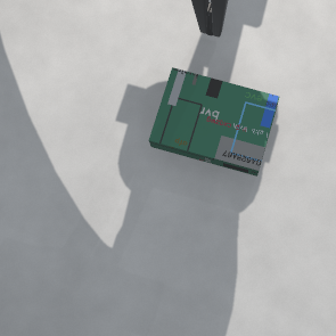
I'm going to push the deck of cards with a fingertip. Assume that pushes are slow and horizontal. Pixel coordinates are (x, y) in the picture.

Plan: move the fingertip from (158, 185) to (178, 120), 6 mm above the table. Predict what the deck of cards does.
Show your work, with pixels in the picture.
In the picture, it goes mostly up.
The center of mass is at (214, 121).
The push's line passes left of the center of mass.
Pushing up, left of the center of mass, turns it clockwise.
Answer: It slides, and turns clockwise by about 25° (seen from above).
